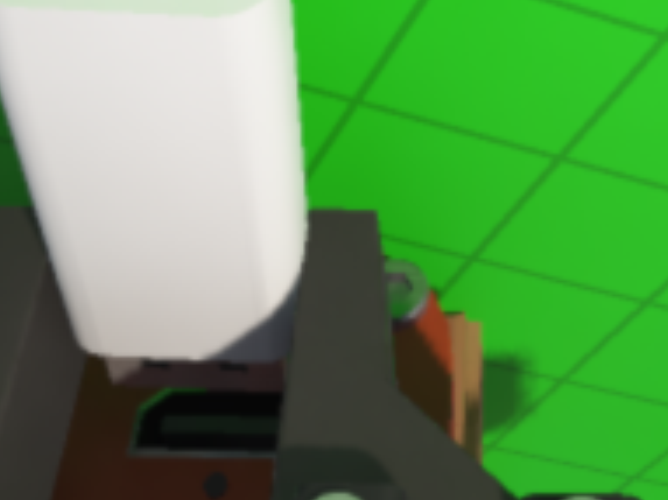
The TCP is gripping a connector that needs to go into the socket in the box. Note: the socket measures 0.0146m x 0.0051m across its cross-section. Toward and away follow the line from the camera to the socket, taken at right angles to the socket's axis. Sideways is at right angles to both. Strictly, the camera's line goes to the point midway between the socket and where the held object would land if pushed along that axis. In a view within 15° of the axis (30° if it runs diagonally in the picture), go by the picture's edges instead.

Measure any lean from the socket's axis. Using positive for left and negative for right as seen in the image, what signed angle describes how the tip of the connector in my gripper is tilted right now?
3°
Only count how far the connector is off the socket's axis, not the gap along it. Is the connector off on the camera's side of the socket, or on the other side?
the other side
